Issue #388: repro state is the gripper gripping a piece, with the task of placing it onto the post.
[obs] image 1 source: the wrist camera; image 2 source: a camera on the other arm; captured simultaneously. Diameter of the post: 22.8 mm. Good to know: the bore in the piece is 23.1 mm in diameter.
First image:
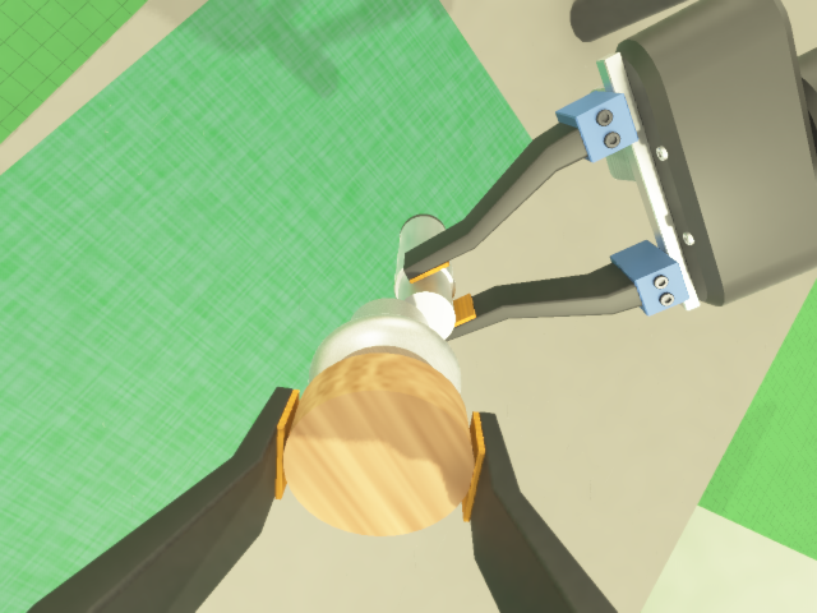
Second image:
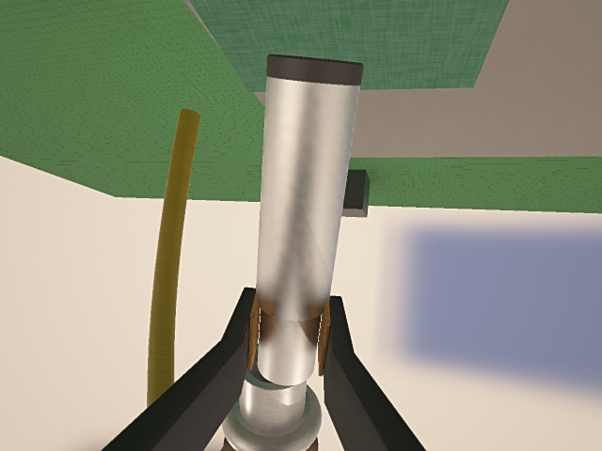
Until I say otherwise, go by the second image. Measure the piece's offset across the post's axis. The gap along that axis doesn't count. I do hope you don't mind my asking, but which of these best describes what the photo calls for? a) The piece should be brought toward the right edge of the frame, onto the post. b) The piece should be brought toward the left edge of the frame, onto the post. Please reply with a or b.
a
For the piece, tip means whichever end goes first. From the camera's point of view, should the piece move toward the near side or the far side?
Toward the near side.
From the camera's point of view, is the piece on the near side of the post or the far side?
The far side.
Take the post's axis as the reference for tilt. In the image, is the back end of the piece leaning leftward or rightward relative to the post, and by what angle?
Rightward, 2°
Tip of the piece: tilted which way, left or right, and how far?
2° to the left
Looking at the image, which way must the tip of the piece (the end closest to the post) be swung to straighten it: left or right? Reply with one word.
right
